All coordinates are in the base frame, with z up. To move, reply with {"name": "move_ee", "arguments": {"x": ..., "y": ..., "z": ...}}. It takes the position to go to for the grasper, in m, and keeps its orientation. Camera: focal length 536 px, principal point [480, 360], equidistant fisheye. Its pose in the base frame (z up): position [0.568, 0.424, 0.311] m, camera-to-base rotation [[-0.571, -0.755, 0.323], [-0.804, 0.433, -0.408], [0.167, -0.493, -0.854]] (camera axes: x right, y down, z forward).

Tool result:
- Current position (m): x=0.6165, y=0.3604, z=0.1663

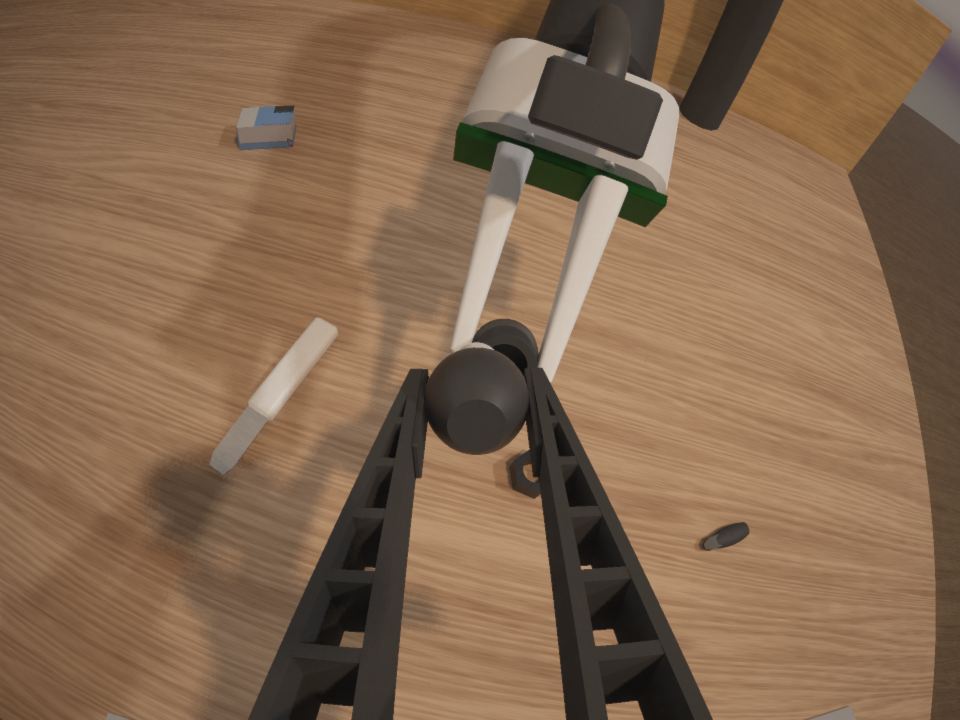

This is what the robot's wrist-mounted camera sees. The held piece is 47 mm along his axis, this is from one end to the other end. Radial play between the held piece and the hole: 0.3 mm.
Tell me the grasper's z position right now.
0.1663
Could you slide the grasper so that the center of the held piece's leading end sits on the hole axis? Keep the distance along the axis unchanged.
{"name": "move_ee", "arguments": {"x": 0.6094, "y": 0.3538, "z": 0.1665}}
